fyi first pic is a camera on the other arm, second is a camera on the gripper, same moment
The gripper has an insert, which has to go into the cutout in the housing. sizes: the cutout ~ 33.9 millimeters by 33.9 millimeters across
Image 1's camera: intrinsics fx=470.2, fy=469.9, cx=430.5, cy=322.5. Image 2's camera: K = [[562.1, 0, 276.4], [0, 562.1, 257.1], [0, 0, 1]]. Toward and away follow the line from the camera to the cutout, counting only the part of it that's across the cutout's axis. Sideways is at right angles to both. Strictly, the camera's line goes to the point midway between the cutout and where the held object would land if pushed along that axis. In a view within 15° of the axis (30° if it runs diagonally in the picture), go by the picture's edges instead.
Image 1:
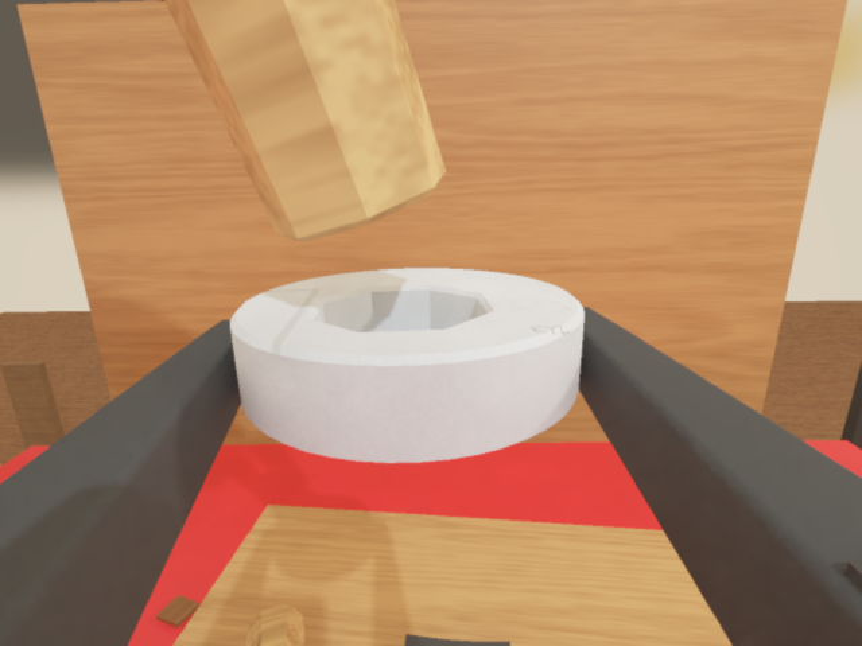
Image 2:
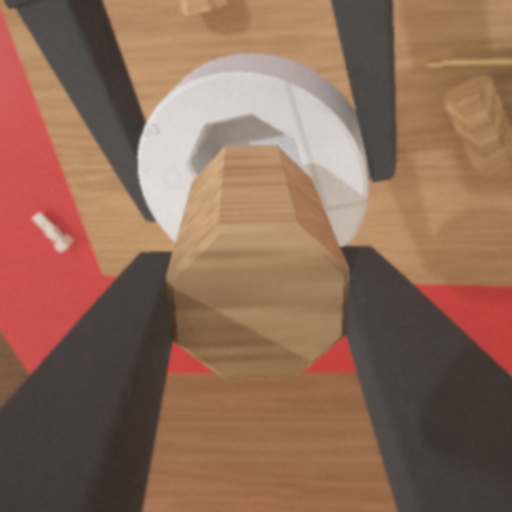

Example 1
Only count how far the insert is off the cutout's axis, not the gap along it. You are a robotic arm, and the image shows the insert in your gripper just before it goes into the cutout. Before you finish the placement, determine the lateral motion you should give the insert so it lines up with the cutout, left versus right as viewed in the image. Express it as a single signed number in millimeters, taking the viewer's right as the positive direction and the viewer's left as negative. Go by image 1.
+6.4 mm
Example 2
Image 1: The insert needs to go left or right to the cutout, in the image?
Right
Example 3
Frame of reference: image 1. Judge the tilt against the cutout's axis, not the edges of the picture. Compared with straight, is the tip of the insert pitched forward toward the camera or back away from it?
The tip is pitched back away from the camera.
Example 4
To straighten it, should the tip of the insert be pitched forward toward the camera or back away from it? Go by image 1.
The tip should be pitched forward toward the camera.
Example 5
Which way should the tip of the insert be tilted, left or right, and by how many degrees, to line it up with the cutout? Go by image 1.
Left, 18 degrees
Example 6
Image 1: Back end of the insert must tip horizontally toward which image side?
Right
